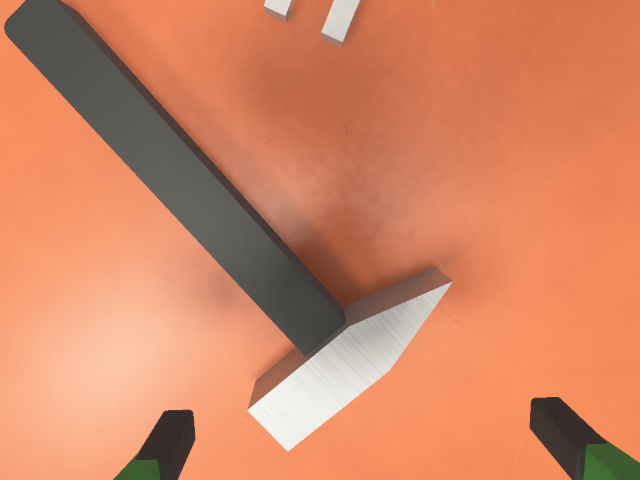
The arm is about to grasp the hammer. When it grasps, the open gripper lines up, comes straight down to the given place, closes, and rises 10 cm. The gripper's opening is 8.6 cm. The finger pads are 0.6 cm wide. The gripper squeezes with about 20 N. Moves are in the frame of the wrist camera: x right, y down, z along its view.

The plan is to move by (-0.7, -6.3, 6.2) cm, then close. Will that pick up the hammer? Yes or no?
No

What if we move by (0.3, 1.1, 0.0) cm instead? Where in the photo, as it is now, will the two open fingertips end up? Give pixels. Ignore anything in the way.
(208, 469) and (542, 457)
